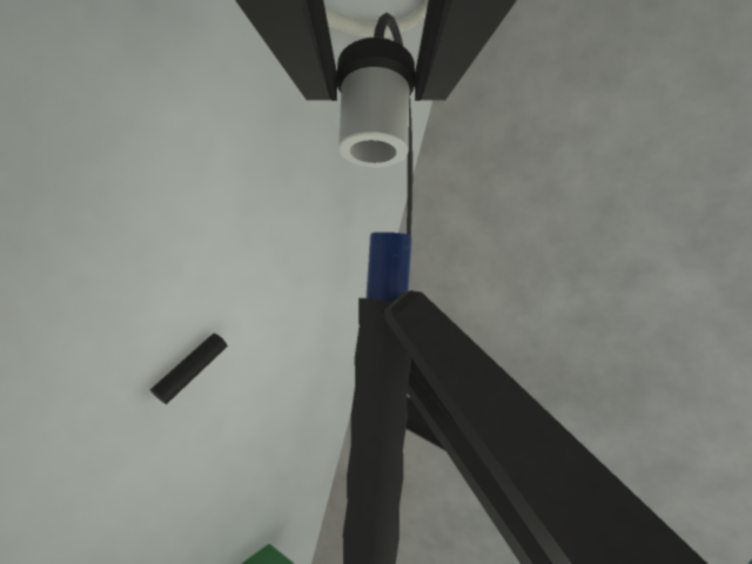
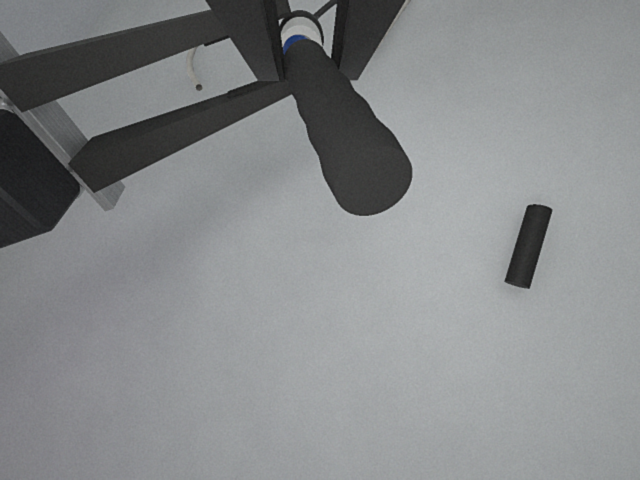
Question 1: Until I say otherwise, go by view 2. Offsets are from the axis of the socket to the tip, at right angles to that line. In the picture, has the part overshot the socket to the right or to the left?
It has overshot to the left.

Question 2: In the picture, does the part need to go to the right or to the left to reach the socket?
It needs to go to the right.

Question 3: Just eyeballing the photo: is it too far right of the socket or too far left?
It's too far left.

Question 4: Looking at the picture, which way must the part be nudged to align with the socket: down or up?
Down

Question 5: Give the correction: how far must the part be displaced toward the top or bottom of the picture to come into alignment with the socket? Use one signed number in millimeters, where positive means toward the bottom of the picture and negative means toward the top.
+6 mm

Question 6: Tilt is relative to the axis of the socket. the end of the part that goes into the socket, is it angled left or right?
left

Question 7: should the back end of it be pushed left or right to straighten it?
left

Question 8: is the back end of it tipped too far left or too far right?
right
